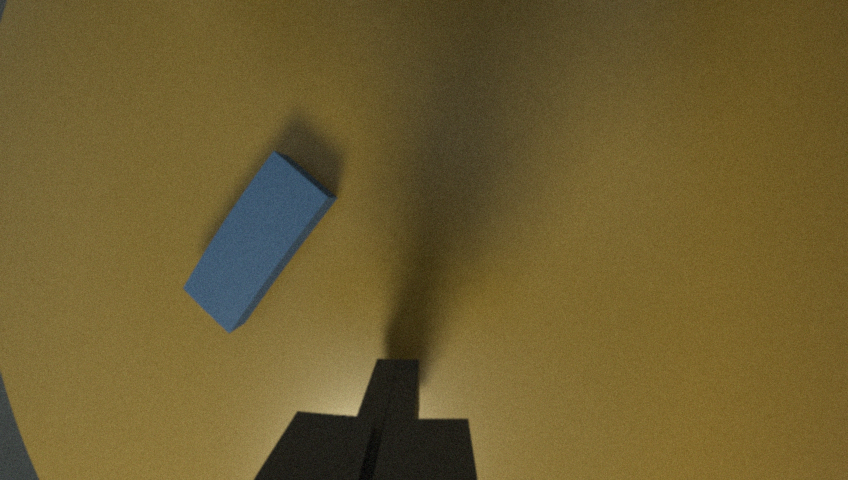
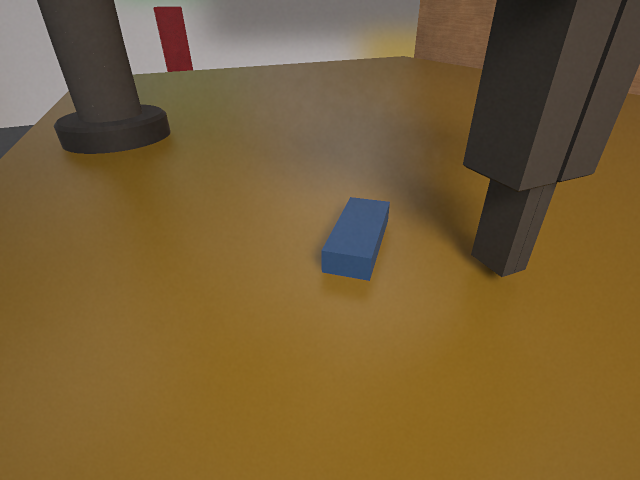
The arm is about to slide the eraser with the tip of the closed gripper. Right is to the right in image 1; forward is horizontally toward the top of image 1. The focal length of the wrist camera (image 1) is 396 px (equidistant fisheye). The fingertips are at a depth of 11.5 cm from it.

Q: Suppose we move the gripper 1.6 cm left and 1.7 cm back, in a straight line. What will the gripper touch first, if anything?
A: Nothing

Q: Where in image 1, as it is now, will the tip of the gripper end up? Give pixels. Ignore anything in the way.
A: [351, 428]
